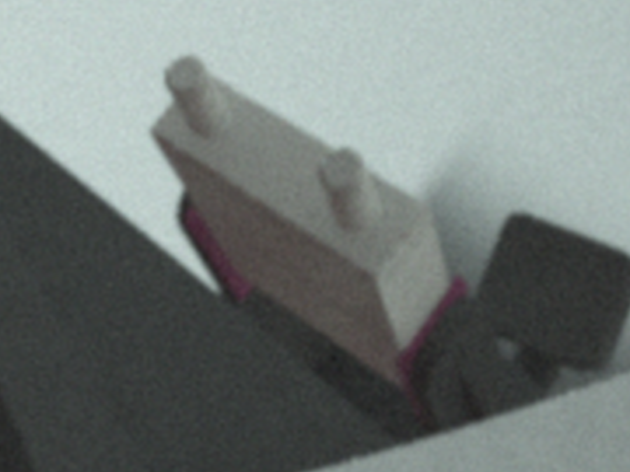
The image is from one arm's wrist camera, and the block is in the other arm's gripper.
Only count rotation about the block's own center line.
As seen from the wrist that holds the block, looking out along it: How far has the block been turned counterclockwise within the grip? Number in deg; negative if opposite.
1
